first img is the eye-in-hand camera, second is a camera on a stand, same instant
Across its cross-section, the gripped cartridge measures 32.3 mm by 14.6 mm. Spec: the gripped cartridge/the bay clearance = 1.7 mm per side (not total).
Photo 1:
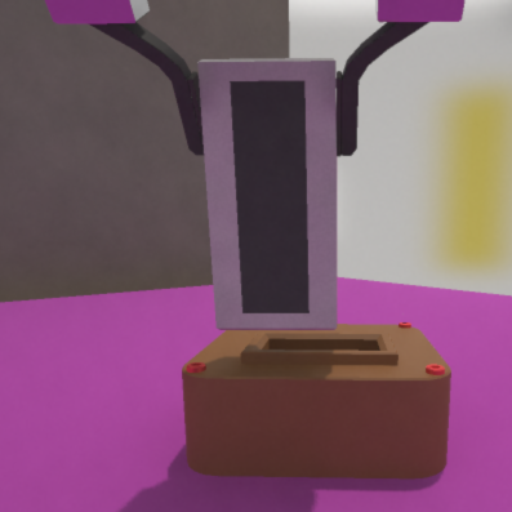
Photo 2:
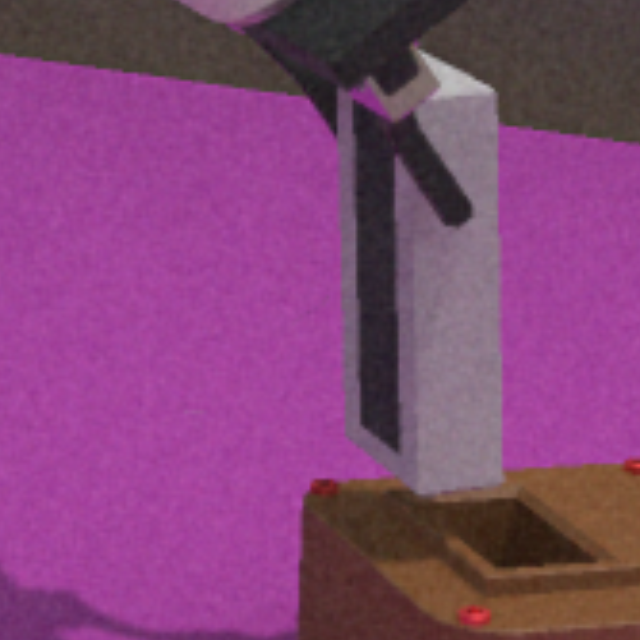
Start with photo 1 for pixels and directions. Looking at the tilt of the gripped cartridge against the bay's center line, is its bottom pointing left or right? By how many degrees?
right, 1°

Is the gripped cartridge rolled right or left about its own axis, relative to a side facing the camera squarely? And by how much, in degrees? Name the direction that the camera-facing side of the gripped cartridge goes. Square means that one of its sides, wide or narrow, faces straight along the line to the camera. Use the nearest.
left, 8°

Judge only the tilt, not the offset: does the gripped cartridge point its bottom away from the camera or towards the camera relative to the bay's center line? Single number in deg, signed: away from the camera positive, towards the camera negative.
+4

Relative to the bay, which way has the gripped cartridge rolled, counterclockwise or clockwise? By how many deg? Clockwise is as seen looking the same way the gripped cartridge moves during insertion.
0°

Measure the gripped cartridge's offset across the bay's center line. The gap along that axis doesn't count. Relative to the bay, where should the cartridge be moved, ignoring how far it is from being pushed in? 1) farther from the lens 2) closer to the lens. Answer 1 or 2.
1
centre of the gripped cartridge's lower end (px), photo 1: (280,324)
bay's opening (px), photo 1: (321,341)
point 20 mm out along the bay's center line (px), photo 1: (321,276)
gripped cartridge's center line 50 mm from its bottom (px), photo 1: (273,136)
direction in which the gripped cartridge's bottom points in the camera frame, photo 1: [0.00, 0.97, 0.23]
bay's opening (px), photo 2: (509,525)
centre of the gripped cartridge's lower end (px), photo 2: (422,464)
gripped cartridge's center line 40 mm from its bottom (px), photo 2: (417,228)
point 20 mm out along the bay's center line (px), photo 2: (514,407)
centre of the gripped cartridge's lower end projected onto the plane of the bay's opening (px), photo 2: (420,508)
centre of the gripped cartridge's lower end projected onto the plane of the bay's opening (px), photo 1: (280,350)
